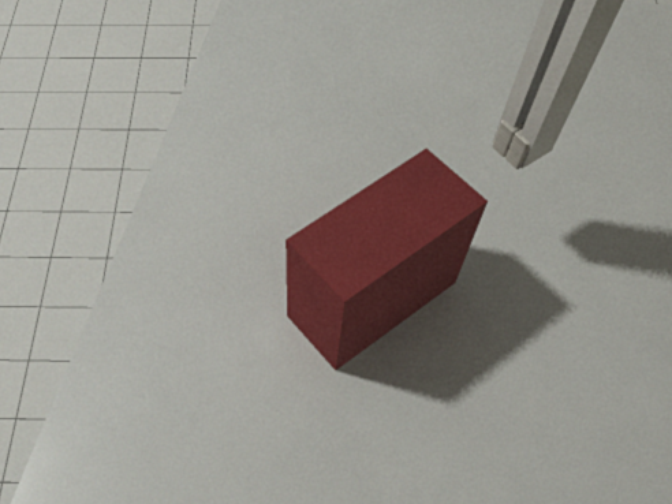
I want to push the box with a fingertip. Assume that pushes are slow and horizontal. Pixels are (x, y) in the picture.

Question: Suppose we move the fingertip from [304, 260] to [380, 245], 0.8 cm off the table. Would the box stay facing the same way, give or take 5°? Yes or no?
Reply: No
